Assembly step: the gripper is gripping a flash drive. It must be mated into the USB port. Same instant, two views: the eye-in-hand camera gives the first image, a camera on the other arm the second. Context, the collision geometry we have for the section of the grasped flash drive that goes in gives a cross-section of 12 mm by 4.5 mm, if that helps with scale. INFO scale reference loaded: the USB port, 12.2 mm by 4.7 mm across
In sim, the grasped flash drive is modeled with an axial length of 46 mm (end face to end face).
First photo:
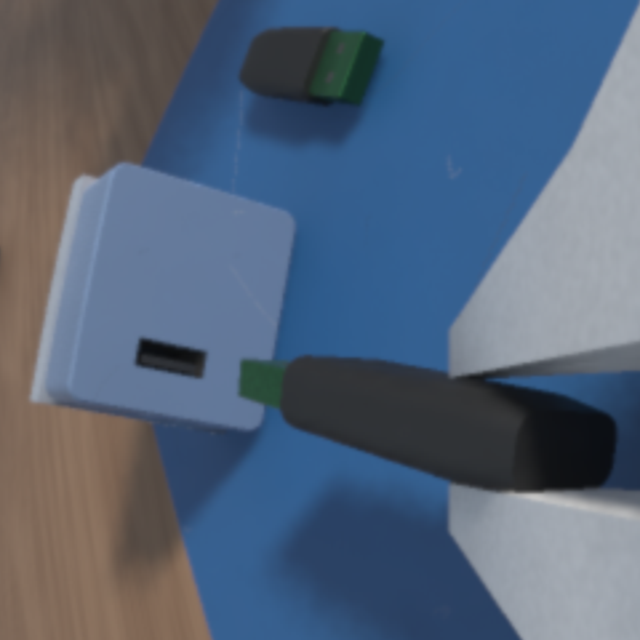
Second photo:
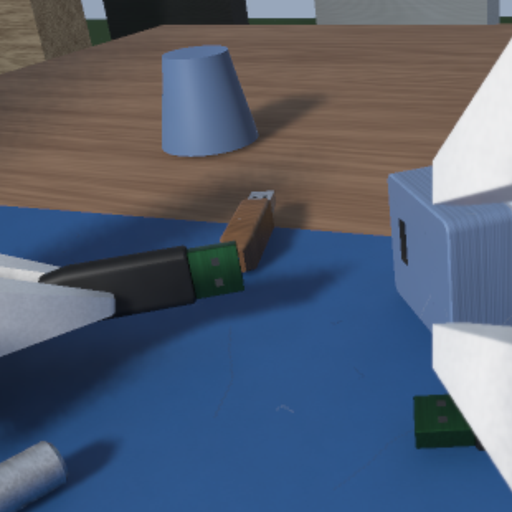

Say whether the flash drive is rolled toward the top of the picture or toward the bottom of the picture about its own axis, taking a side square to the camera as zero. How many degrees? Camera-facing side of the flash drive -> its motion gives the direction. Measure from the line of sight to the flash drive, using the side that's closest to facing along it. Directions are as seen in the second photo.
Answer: down, 16.3°
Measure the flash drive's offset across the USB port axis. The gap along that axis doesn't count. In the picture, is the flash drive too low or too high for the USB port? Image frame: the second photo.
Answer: It's too high in the picture.
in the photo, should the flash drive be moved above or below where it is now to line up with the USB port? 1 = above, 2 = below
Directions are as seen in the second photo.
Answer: 2
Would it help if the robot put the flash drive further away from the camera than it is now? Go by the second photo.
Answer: No
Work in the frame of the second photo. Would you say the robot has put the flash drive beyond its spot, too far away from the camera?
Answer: Yes
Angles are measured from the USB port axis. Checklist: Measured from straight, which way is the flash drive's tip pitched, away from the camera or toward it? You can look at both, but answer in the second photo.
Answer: The tip is pitched 6.7° toward the camera.
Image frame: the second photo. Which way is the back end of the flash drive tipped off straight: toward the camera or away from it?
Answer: The back end is tipped away from the camera.
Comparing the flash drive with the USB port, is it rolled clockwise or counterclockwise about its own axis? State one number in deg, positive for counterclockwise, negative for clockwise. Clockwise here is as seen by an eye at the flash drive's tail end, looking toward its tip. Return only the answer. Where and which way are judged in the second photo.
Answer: 8.9
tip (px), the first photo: (283, 379)
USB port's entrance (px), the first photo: (171, 358)
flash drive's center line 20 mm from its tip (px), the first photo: (378, 403)
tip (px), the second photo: (240, 265)
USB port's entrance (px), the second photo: (403, 241)
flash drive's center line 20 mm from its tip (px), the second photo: (157, 279)
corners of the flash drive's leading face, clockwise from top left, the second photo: (235, 239), (244, 285), (245, 291), (236, 244)
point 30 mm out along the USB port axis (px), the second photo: (289, 266)
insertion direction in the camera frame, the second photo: [0.94, -0.21, 0.27]
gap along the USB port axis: 41.4 mm
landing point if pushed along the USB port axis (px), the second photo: (397, 231)
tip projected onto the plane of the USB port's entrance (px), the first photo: (159, 380)
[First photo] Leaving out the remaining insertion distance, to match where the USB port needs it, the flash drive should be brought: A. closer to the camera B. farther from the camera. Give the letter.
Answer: B
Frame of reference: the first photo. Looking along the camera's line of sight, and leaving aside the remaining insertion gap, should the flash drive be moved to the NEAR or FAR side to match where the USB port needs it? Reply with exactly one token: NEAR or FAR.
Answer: FAR
